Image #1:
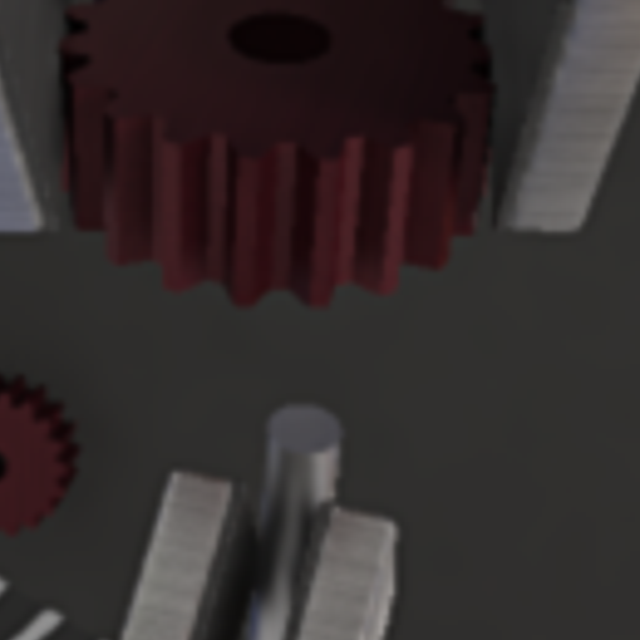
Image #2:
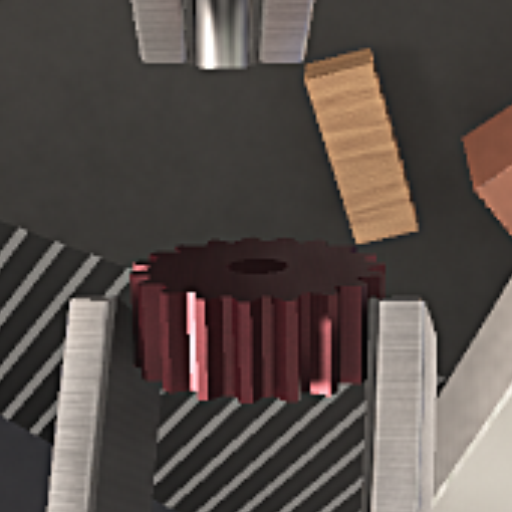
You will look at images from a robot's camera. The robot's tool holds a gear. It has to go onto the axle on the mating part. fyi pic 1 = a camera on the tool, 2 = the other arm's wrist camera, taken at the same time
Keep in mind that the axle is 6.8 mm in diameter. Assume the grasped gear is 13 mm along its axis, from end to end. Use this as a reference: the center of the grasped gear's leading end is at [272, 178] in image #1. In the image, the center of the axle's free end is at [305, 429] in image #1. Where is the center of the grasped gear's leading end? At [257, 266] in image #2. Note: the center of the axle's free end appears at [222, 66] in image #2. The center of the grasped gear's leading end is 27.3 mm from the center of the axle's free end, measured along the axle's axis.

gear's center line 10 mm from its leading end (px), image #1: [278, 74]
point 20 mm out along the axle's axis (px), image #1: [324, 253]
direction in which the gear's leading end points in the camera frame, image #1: [-0.04, 0.77, 0.63]
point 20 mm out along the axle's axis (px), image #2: [222, 212]
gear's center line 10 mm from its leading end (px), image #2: [259, 335]
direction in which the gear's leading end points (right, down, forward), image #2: [-0.03, -0.99, -0.15]
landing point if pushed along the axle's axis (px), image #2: [259, 66]
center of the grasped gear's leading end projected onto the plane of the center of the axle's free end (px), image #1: [251, 425]
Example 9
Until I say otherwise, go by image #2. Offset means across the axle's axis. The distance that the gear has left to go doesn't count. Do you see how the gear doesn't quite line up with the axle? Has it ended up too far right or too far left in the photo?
It's ended up too far right.
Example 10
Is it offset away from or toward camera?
Toward
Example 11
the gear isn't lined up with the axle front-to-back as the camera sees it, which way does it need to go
back, away from the camera
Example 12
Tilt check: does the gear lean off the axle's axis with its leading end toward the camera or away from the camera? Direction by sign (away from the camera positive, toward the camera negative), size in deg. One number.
1
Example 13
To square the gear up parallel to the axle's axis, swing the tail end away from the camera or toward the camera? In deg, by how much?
away, 1°
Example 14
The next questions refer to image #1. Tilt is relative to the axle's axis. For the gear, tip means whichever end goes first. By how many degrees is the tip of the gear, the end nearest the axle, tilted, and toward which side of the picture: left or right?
2° to the right
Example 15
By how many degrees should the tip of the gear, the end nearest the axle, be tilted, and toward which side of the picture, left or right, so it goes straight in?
2° to the left
